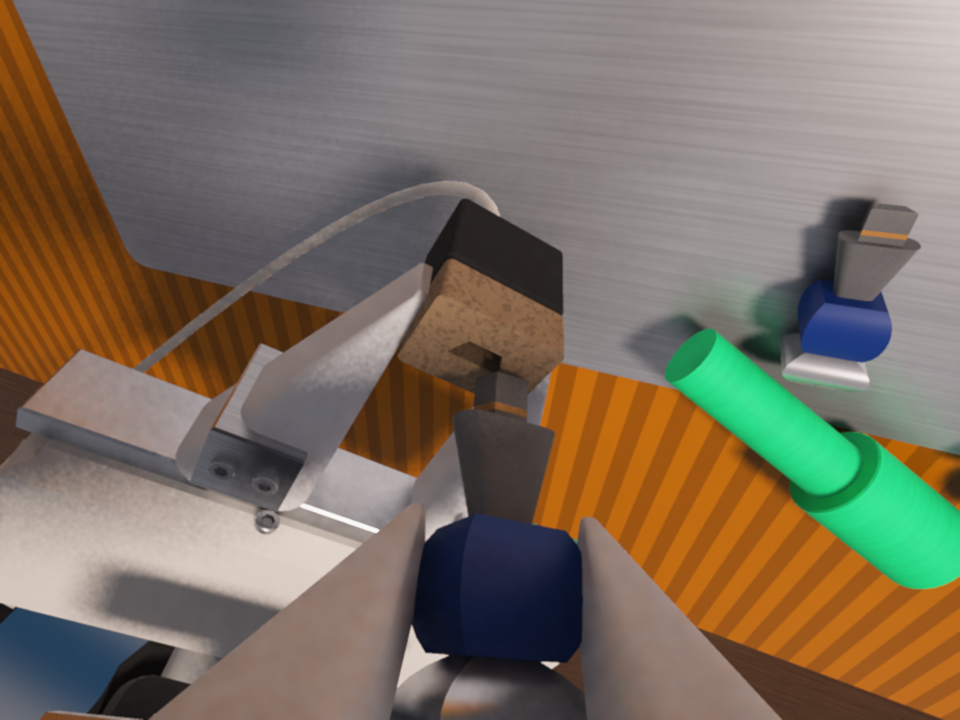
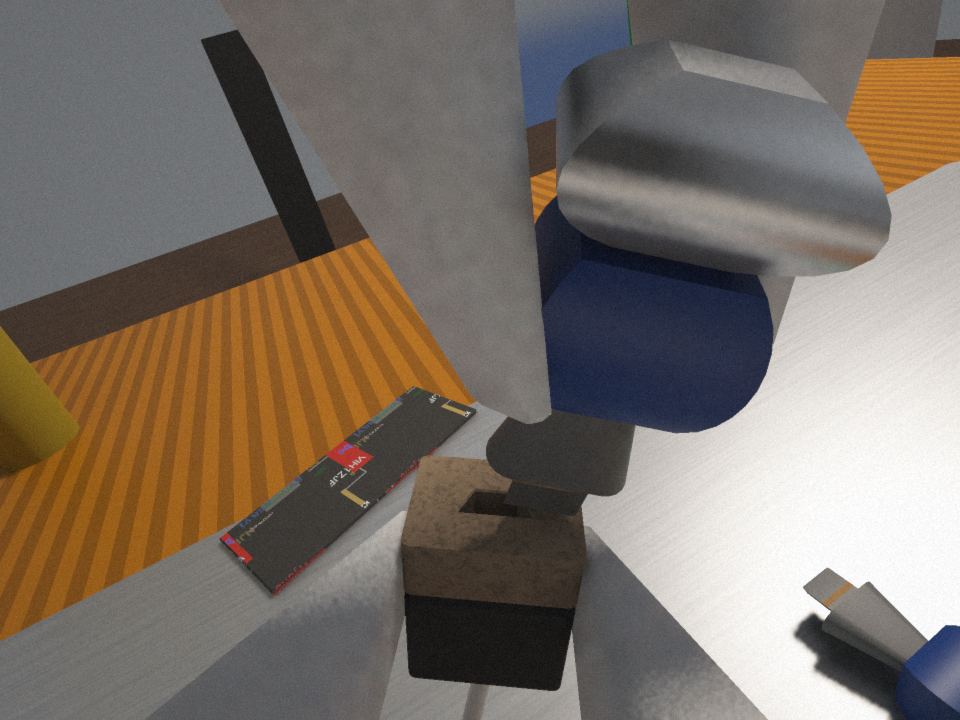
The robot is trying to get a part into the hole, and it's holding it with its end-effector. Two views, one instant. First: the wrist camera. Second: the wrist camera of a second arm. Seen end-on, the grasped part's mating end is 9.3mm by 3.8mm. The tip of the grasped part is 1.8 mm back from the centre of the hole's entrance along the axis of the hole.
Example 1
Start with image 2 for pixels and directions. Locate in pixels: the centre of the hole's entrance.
[496, 502]
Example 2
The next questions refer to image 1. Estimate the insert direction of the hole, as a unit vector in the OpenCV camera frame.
[0.10, -0.71, 0.70]
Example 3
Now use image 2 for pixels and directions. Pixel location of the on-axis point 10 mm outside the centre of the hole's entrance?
[500, 443]
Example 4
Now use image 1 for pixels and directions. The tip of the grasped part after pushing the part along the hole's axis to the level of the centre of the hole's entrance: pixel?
[507, 372]
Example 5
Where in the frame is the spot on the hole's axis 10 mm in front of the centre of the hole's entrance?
[472, 404]
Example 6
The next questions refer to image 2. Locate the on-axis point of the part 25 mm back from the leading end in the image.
[603, 363]
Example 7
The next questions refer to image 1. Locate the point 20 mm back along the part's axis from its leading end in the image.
[501, 503]
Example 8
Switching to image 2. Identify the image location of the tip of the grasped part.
[539, 497]
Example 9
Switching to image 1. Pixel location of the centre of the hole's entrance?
[479, 357]
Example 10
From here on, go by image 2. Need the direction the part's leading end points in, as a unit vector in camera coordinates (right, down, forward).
[-0.18, 0.70, 0.69]
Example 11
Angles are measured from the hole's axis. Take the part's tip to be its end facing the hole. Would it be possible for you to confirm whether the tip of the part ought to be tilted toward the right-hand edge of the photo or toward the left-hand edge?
It ought to be tilted toward the right-hand edge.
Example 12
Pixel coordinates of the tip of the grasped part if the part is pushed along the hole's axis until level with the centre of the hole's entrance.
[537, 507]
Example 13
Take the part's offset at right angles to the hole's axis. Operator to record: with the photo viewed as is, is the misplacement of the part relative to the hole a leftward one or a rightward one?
Rightward
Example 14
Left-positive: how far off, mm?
-6 mm
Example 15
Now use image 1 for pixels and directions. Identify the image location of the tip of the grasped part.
[506, 380]
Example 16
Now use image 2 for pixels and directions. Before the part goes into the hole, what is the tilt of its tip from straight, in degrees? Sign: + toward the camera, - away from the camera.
-12.6°
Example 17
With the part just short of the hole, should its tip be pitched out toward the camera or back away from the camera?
Out toward the camera
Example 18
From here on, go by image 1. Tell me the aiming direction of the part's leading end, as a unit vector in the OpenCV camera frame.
[0.06, -0.87, 0.48]
